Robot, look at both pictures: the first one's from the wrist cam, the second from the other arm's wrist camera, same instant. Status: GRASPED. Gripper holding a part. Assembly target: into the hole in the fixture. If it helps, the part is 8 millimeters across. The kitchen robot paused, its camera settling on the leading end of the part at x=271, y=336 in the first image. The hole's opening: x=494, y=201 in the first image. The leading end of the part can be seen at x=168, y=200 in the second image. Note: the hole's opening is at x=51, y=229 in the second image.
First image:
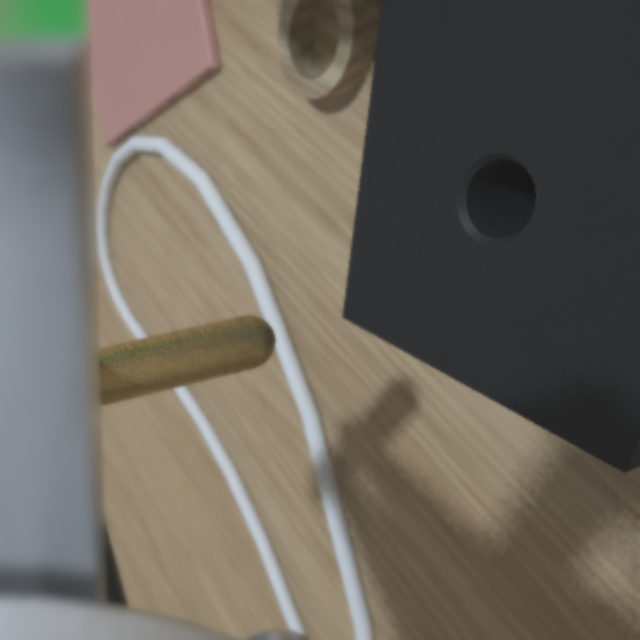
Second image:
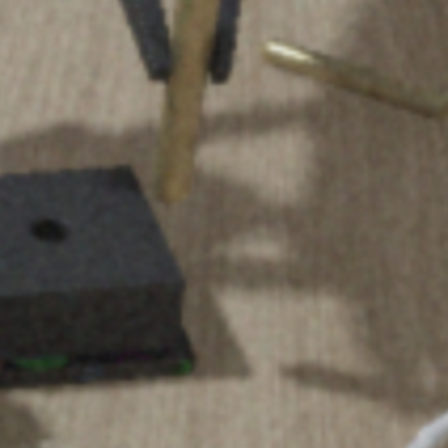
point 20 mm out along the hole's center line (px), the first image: x=354, y=240
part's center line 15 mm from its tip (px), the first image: x=177, y=359
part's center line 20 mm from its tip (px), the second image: x=179, y=122
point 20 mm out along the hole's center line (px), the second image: x=56, y=154
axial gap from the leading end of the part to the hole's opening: 18 mm
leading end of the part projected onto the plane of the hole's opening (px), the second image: x=160, y=267
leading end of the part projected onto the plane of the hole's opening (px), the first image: x=368, y=306
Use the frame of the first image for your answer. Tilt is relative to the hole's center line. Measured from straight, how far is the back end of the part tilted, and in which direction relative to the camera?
4°, away from the camera
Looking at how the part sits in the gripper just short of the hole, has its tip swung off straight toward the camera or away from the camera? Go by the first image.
Its tip has swung 4° toward the camera.
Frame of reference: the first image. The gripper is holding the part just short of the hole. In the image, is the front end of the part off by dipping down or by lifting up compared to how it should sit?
down
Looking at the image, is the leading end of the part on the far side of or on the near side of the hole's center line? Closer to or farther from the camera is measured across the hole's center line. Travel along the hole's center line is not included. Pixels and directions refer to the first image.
far side
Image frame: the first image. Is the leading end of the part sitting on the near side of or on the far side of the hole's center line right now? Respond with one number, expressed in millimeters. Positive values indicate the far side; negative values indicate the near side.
25
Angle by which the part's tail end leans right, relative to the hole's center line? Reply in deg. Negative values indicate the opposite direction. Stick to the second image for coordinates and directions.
1
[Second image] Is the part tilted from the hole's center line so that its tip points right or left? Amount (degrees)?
1° left
